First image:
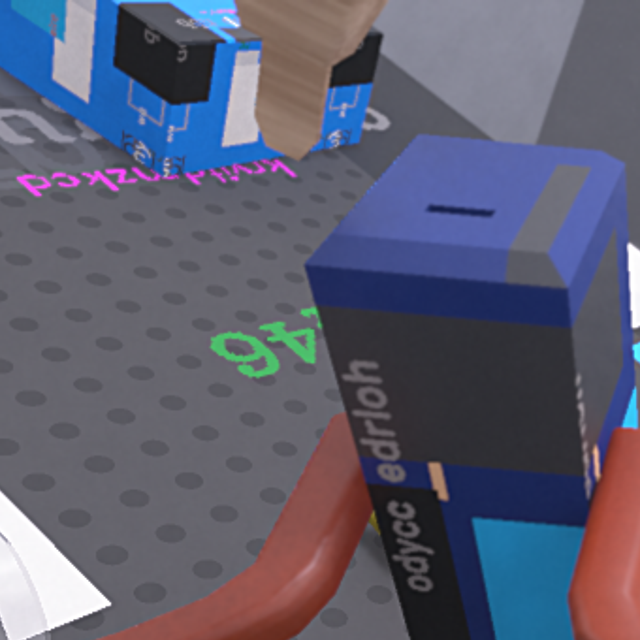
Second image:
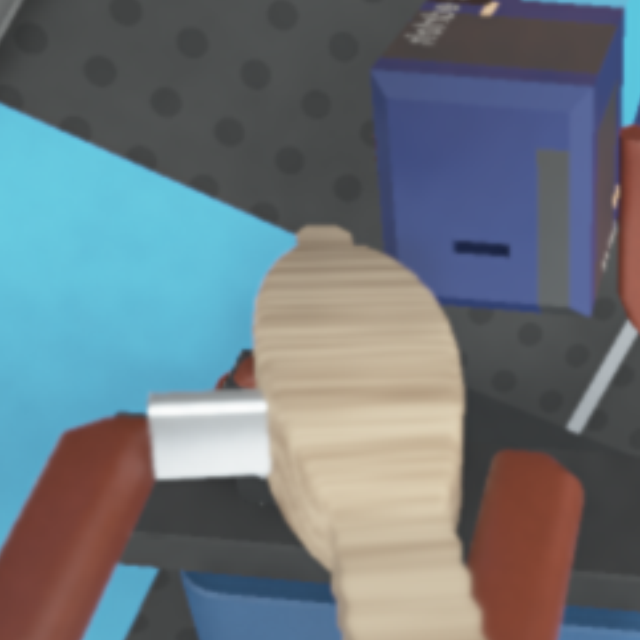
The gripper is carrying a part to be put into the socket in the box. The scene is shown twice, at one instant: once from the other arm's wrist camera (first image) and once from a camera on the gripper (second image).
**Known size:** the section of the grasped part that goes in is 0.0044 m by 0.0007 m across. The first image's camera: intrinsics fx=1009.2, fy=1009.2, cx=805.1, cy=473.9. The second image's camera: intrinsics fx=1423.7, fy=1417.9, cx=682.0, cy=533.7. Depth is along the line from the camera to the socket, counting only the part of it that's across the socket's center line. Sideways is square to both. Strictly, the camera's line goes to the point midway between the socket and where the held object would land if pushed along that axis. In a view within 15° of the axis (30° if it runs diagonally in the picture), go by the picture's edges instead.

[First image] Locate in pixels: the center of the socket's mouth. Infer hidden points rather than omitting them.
(460, 211)
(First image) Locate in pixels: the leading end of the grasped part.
(283, 152)
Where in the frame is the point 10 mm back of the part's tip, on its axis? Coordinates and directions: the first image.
(301, 22)
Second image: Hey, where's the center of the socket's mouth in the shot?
(481, 248)
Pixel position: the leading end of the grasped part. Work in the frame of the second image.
(321, 228)
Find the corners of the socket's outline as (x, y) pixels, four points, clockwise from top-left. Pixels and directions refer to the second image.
(452, 239), (509, 244), (509, 257), (453, 252)
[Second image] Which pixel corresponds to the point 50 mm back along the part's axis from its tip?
(395, 566)
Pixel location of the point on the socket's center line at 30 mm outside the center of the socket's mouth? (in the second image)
(397, 429)
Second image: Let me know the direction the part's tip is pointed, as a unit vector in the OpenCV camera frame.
[-0.28, -0.56, 0.78]
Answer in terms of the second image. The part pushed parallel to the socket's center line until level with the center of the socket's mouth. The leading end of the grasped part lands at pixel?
(329, 216)
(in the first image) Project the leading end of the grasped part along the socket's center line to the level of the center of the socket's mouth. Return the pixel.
(292, 184)
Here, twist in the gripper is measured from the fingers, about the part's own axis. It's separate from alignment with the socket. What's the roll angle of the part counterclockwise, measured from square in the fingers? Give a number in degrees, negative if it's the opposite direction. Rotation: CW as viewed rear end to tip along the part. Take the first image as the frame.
-4
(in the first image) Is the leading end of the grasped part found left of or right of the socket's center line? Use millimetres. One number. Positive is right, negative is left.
-11.0
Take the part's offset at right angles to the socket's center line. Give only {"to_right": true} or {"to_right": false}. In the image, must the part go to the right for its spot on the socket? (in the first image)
{"to_right": true}
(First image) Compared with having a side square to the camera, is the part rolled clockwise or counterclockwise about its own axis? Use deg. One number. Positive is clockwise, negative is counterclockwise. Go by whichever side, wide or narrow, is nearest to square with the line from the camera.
+24
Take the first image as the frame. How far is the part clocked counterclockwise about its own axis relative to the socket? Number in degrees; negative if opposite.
-4
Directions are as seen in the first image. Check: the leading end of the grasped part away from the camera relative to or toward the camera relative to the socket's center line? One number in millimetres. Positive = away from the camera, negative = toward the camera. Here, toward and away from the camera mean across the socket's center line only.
+7.4
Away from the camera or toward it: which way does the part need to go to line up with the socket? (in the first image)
toward
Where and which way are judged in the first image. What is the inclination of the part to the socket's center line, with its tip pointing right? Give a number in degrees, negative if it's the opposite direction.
-19
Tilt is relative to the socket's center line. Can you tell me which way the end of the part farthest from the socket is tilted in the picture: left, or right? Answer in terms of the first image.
Right
